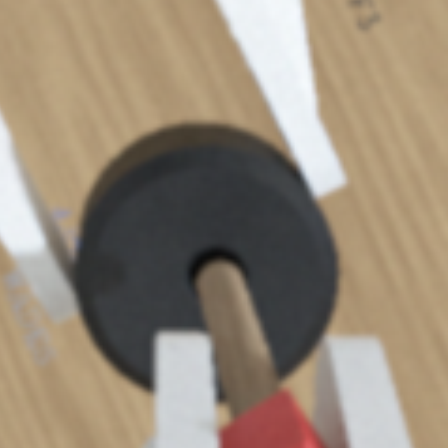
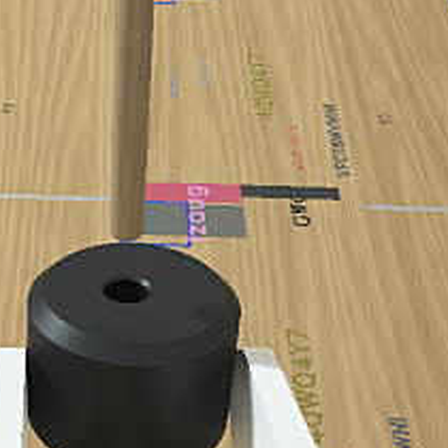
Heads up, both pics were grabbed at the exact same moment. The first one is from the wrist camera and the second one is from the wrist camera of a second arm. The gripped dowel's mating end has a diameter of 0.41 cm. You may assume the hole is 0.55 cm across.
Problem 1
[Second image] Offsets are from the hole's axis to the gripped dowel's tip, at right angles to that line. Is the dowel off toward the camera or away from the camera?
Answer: toward the camera
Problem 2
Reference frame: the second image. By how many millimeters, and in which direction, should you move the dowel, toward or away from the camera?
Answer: 1 mm away from the camera
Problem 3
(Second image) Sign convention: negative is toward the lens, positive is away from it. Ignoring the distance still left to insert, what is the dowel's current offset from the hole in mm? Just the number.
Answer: -1
